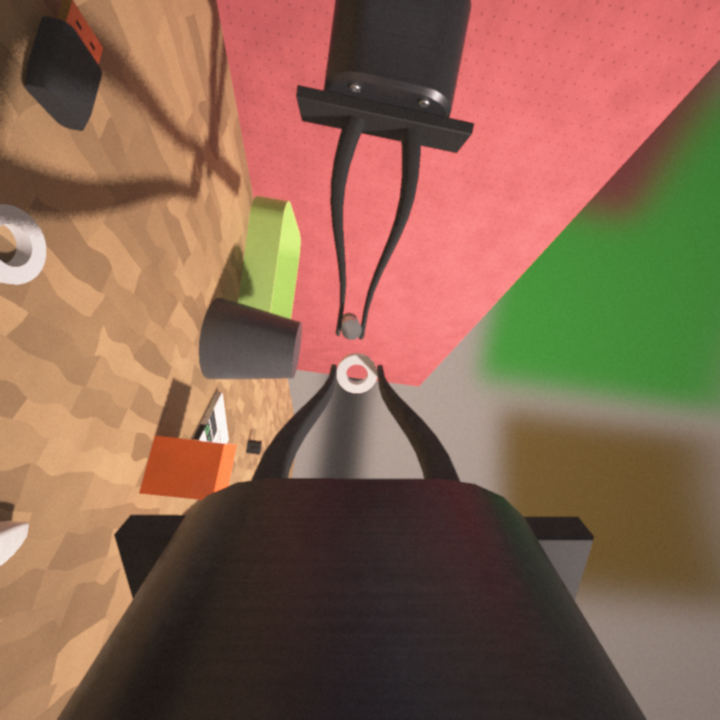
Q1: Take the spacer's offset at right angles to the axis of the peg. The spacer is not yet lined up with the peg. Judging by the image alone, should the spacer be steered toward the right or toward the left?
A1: Toward the left
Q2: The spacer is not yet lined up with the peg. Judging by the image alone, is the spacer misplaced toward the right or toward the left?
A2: Toward the right
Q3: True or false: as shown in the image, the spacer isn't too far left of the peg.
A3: True
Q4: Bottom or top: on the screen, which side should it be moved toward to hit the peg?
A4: top
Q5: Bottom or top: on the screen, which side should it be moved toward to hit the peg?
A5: top
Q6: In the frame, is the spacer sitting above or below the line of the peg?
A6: Below
